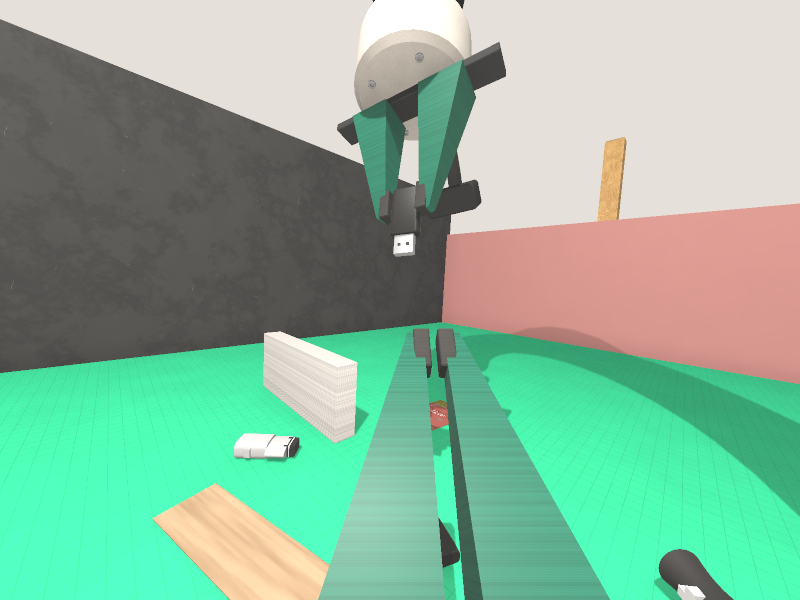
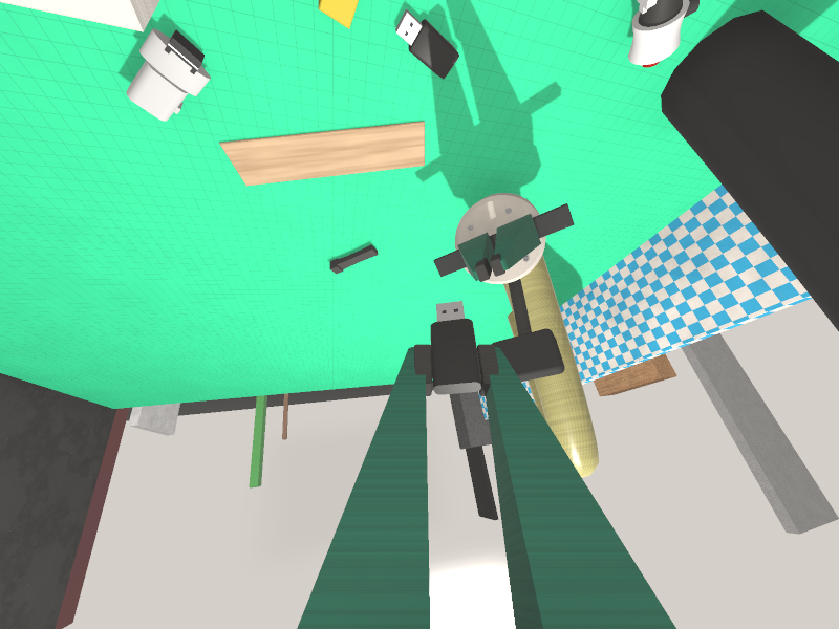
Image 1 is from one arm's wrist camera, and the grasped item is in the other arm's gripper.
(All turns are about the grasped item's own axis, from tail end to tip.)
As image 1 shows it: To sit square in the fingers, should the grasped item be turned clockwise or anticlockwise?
Anticlockwise
